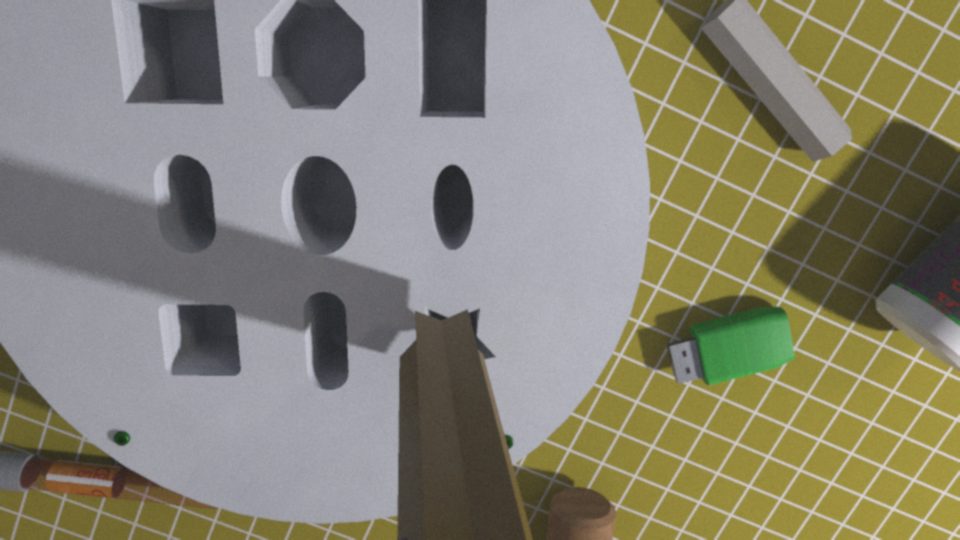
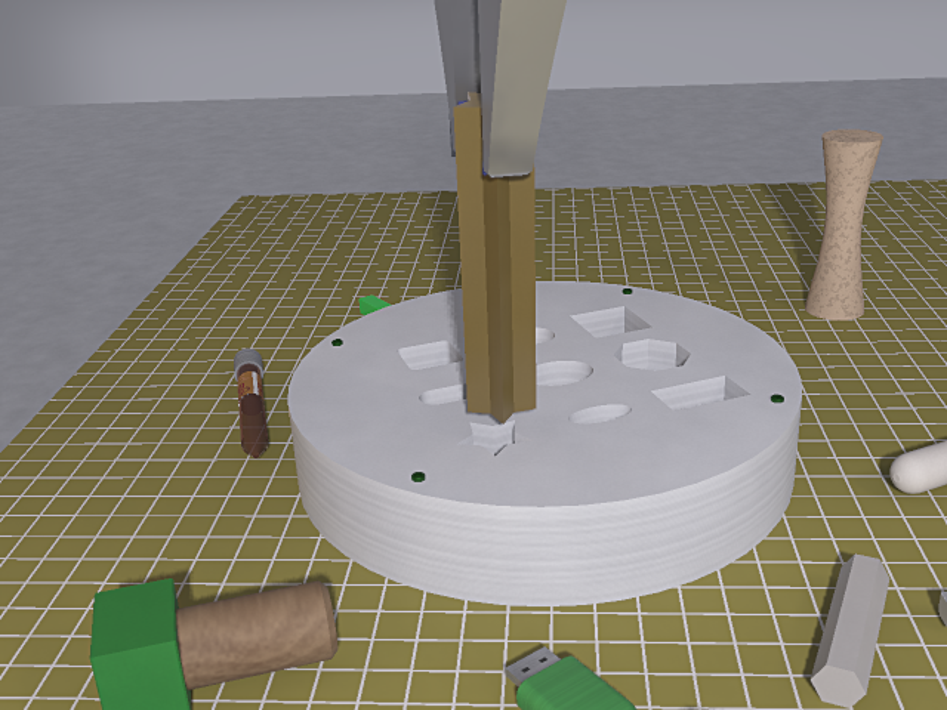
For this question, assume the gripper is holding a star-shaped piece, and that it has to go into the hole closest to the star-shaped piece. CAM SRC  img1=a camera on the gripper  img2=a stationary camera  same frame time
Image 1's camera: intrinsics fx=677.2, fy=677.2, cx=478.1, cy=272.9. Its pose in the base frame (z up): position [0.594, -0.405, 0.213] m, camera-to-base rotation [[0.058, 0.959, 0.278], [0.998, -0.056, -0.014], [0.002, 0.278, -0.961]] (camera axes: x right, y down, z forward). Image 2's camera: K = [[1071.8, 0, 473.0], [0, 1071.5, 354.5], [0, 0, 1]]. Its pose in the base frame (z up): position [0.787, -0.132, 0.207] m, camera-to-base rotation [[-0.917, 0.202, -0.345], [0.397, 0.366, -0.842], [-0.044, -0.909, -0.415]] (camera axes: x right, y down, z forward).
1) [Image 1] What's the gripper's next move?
Tilt the star-shaped piece's back end 6 degrees to the left, pivoting on its tip. Move the star-shaped piece 3.0 mm to the right and 3.7 mm away from the viewer. Then push it straight in.
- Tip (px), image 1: (441, 343)
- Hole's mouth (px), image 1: (452, 343)
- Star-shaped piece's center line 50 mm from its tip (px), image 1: (455, 446)
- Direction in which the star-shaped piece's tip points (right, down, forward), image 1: [-0.11, -0.31, 0.95]
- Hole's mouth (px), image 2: (493, 436)
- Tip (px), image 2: (501, 404)
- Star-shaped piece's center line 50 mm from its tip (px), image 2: (497, 266)
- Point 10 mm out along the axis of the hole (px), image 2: (492, 409)
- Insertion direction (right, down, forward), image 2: [0.04, 0.91, 0.42]
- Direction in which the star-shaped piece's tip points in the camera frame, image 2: [0.04, 0.86, 0.51]
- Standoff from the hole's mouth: 9.8 mm
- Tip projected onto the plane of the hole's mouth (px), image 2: (502, 430)
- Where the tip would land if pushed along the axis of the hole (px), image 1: (443, 329)
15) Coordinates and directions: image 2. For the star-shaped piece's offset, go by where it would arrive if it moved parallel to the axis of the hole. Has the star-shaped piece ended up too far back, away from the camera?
Yes
